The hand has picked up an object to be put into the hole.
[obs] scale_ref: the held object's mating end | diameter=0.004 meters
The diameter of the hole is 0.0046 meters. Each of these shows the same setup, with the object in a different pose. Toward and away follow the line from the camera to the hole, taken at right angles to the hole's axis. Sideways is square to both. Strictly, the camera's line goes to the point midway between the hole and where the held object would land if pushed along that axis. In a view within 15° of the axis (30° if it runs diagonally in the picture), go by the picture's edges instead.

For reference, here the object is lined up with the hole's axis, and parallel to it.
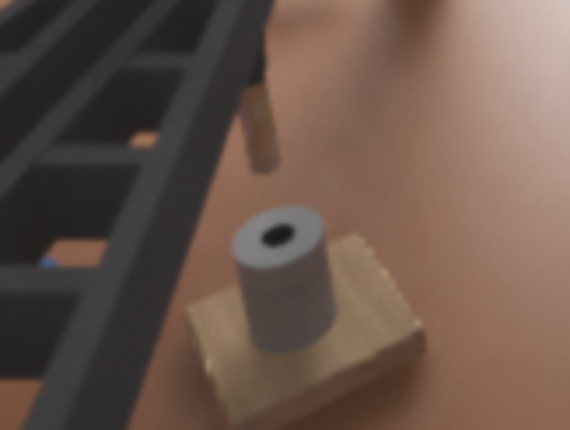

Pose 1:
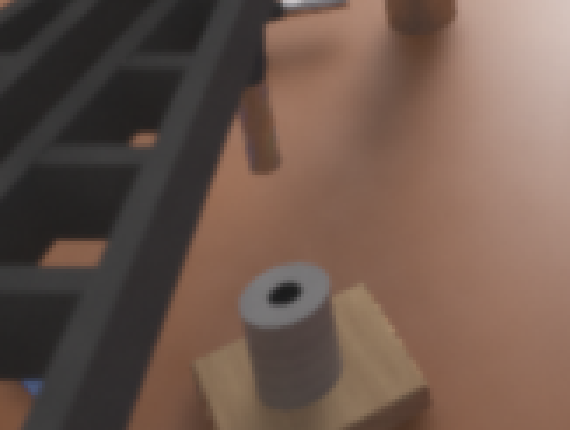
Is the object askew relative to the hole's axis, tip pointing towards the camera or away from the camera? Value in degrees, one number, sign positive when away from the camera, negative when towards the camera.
0

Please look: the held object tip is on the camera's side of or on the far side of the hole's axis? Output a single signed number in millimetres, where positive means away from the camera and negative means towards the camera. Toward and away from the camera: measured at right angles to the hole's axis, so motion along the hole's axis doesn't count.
1

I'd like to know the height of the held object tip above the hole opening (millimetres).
21 mm

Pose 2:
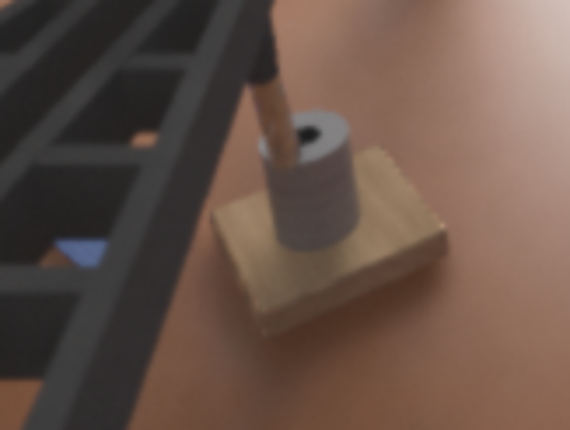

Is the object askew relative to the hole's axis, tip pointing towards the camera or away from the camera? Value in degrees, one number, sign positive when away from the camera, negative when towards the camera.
1

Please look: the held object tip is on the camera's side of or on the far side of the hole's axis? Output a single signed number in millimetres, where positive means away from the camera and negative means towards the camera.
-5

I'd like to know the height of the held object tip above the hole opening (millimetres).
1 mm

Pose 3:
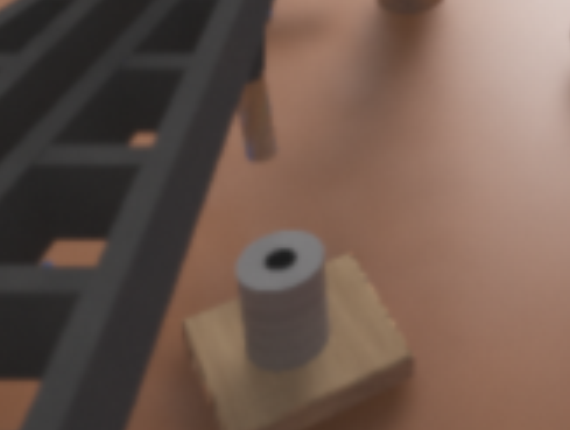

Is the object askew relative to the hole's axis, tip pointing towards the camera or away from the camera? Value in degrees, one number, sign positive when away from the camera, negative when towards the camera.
4

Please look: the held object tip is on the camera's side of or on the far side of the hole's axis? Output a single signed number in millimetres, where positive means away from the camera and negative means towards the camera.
-1

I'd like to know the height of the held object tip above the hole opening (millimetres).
19 mm
